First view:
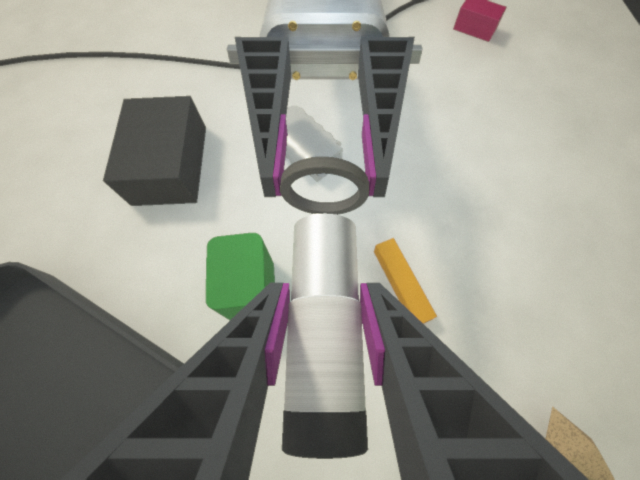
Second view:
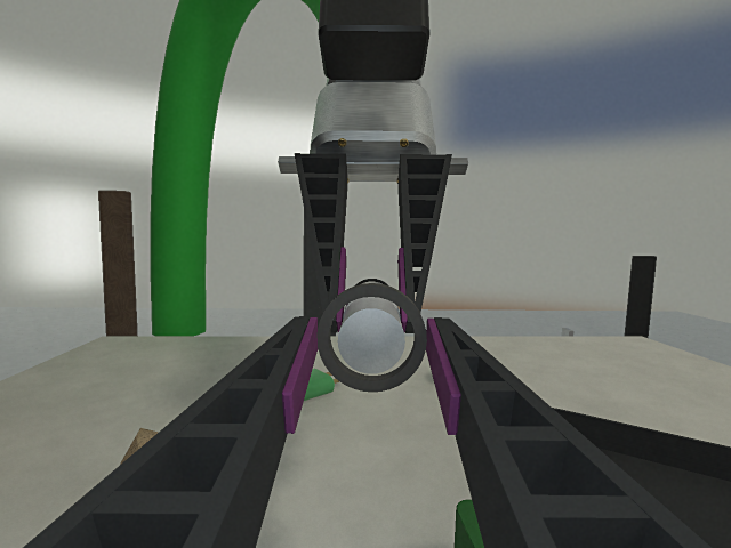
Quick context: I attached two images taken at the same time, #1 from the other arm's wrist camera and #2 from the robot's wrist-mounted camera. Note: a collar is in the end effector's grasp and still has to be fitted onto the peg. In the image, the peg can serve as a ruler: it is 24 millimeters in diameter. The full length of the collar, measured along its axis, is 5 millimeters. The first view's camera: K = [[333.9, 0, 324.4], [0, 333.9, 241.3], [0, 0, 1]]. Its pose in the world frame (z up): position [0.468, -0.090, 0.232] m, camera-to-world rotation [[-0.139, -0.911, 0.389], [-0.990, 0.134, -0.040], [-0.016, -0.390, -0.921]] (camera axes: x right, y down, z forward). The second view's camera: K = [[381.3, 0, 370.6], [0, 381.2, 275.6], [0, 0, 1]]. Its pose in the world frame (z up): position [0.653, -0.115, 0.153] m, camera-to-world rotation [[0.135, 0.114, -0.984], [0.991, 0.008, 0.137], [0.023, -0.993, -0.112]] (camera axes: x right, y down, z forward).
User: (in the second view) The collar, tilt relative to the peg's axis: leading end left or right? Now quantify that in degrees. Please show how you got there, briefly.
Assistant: Leading end at (372, 335)
10 mm back along its center line: (370, 345)
If it were straight, that would be at (372, 345)
The difference has a component of 1.4 px left
At about 3.38 px/mm, that's 1.4 / 3.38 = 0.4 mm
Its back end leans asin(0.4 / 10) = 2° that way, so its leading end points right
Final answer: right, 2 deg
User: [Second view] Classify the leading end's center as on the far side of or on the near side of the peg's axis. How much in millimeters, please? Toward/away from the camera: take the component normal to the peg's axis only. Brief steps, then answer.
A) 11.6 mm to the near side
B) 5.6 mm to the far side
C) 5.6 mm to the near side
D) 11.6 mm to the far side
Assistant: The second view: leading end at (372, 335), peg at (371, 341)
The first view: leading end at (324, 194), peg at (324, 228)
Let g be the gap along the axis, d the offset away from the second view's camera, and s the offset to the right in the second view
s ≈ 0.2 mm
In the second view it looks -2.0 mm out along the axis: 0.29 g + 0.96 d = -2.0
In the first view it looks 13.1 mm out along the axis: 0.9 g - 0.44 d = 13.1
Solving: g = 11.8 mm, d = -5.6 mm
Final answer: C
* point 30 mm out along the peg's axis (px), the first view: (324, 164)
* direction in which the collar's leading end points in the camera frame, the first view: [-0.04, 0.91, -0.41]
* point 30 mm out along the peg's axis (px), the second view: (371, 373)
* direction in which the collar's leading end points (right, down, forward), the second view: [0.05, -0.13, 0.99]
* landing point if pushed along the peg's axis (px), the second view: (372, 326)
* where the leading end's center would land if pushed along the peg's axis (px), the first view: (324, 221)
